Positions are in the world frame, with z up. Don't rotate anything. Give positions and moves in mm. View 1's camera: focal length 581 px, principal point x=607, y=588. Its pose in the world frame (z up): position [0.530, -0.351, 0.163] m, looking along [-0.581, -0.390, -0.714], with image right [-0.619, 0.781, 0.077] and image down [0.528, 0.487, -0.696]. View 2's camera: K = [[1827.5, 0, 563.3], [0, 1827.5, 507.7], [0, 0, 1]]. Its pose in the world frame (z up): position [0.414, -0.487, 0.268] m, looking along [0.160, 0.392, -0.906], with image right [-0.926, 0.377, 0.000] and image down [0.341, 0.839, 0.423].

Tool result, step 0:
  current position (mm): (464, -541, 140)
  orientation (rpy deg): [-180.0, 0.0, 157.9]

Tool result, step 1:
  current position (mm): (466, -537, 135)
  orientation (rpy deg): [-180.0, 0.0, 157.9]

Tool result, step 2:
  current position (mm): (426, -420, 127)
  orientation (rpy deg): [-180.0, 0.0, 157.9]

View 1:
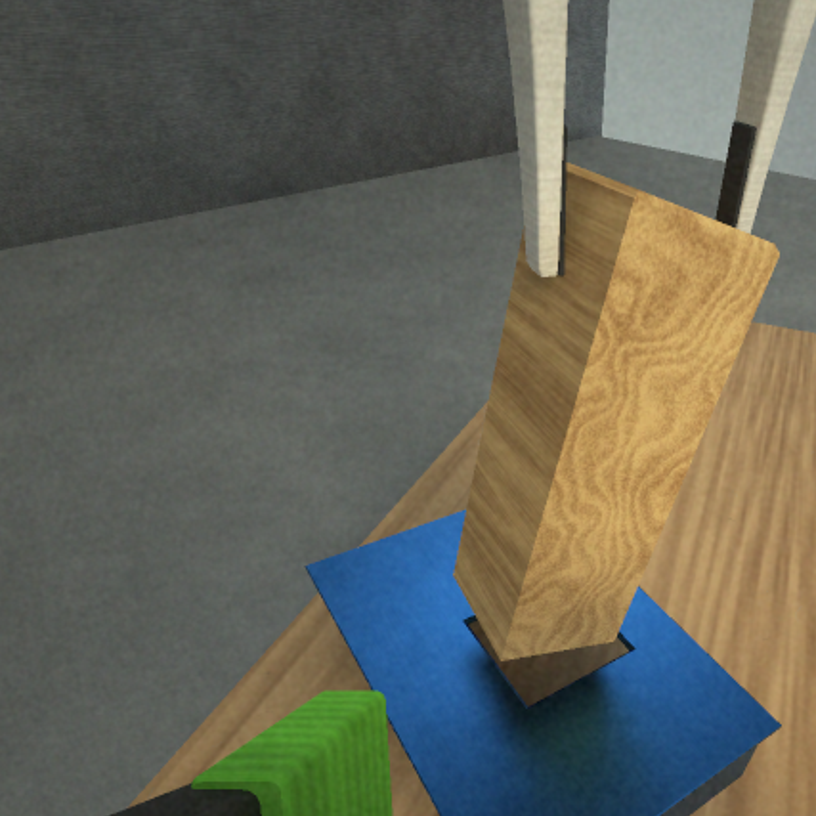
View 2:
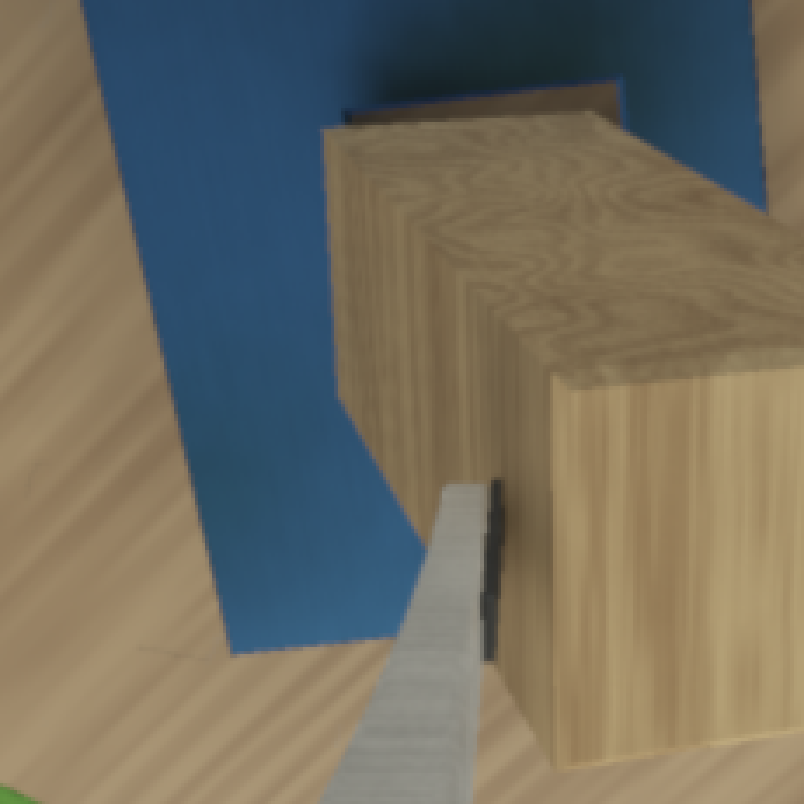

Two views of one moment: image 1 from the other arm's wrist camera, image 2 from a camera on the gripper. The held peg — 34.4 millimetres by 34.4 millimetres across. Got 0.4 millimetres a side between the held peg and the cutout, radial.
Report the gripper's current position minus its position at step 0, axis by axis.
(-38, 121, -13)
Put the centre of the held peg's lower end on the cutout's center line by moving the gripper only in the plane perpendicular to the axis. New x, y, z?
(422, -418, 127)
